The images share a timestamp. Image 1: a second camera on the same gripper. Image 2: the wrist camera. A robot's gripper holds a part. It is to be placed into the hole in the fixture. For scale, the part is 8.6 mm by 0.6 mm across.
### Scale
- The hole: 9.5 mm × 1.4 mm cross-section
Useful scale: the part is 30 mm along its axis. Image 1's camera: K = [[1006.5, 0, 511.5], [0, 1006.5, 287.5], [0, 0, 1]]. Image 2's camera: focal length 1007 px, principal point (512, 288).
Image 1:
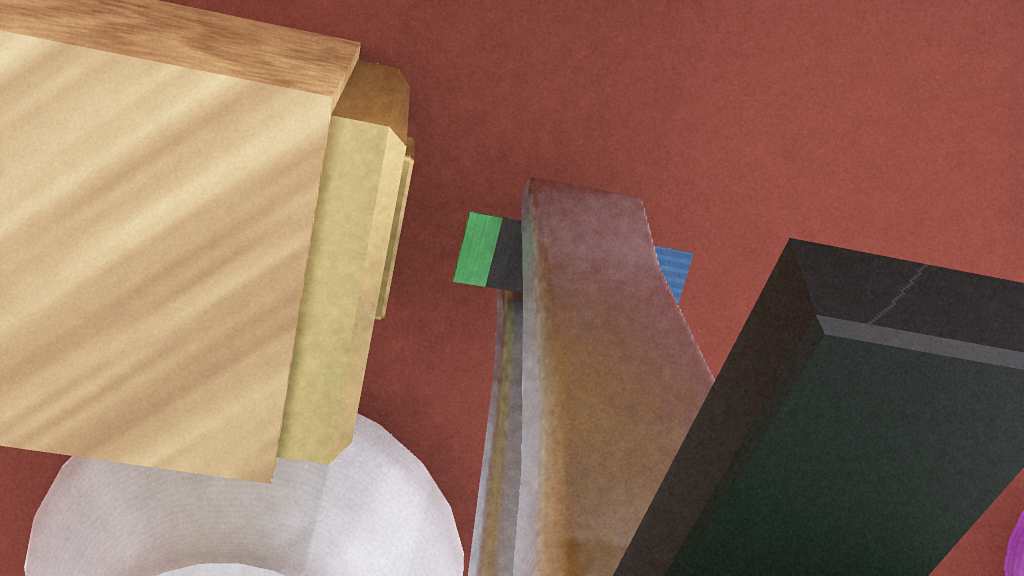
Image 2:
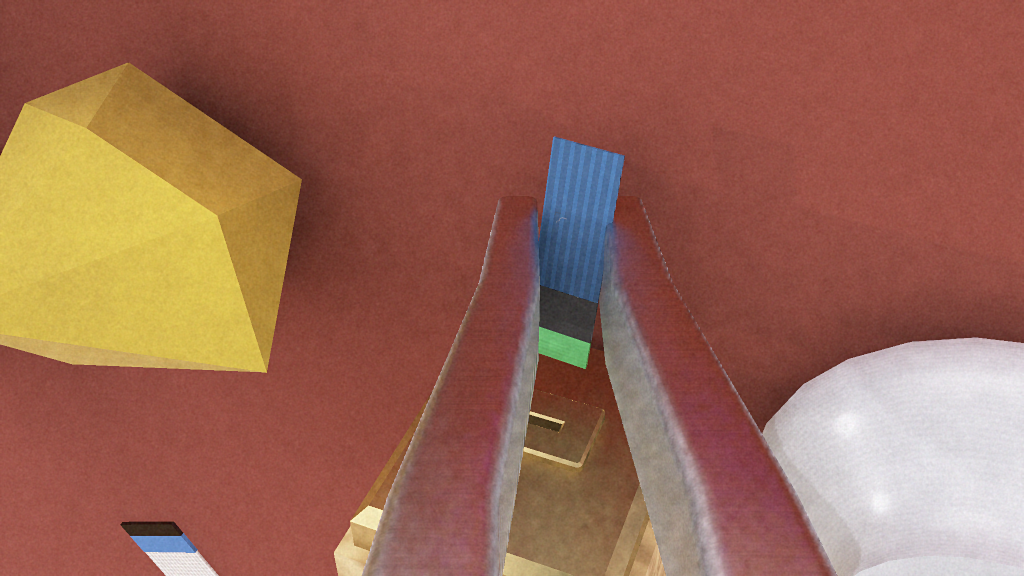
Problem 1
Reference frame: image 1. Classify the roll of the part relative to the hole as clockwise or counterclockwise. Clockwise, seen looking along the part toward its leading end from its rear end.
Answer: Clockwise

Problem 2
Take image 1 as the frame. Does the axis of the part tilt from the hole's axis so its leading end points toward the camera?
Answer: Yes

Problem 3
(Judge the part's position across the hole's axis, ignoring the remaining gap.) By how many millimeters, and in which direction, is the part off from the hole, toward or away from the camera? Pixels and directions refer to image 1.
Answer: 5 mm away from the camera

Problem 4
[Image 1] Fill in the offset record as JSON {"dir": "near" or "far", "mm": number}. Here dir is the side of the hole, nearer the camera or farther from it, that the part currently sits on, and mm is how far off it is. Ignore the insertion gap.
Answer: {"dir": "far", "mm": 5}

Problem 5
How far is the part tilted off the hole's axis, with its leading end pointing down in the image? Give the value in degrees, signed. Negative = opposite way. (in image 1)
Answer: 0

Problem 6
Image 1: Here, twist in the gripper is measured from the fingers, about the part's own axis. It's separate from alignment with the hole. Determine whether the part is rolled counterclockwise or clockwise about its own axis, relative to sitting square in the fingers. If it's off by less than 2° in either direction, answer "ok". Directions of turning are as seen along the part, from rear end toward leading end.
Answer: Clockwise
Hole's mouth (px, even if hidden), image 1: (399, 228)
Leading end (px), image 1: (461, 246)
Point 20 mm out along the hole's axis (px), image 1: (572, 259)
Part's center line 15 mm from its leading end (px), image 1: (577, 266)
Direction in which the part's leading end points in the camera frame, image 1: [-0.93, -0.15, -0.33]
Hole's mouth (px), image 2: (526, 416)
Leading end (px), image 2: (554, 357)
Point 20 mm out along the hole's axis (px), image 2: (528, 302)
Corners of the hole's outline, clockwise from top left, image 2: (495, 402), (562, 422), (558, 430), (491, 410)
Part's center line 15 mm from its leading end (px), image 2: (570, 257)
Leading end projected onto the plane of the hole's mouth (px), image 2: (553, 397)
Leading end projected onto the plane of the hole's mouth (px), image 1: (397, 234)

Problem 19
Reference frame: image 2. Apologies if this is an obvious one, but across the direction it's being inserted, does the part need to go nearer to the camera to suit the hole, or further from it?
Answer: nearer

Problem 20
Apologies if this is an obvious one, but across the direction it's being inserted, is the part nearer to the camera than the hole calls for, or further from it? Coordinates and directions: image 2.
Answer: further

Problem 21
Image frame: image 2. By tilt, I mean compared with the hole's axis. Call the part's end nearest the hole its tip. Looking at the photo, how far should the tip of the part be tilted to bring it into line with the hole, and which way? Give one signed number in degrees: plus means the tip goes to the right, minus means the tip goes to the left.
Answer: 6°
